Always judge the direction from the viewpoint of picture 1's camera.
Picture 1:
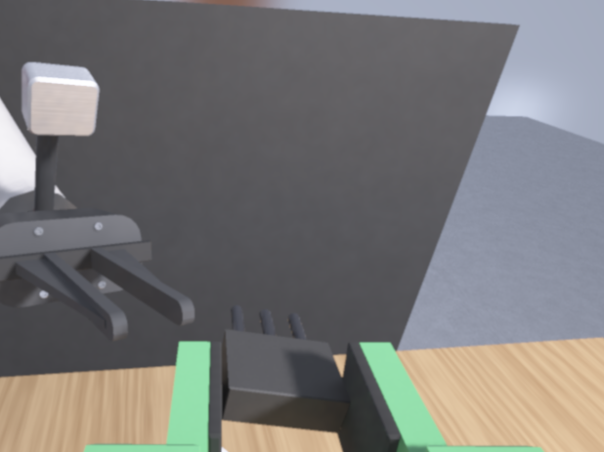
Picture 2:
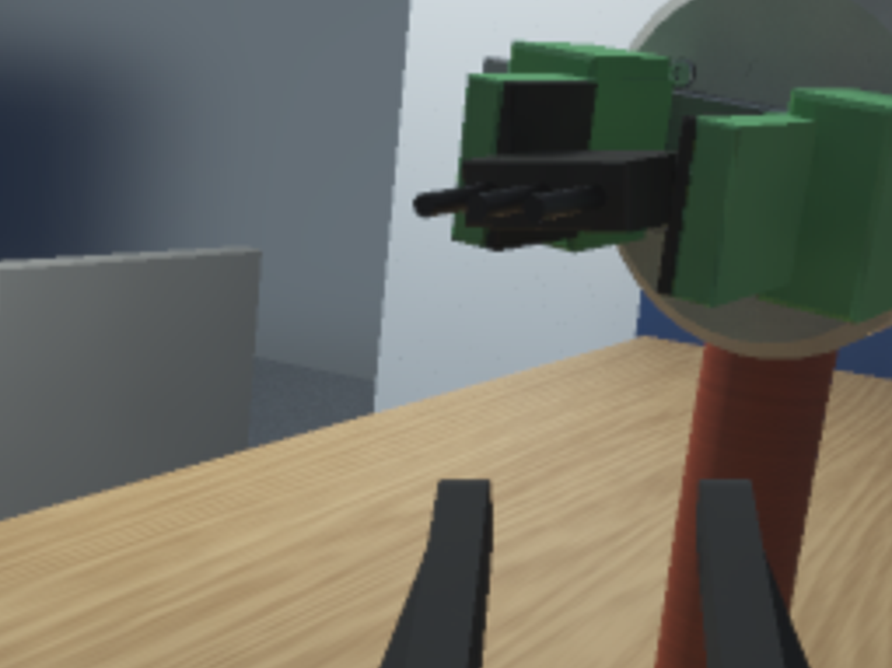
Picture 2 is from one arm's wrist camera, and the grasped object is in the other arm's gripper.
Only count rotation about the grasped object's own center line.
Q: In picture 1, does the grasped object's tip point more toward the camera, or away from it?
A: away

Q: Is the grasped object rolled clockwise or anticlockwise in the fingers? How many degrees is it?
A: 10 degrees clockwise
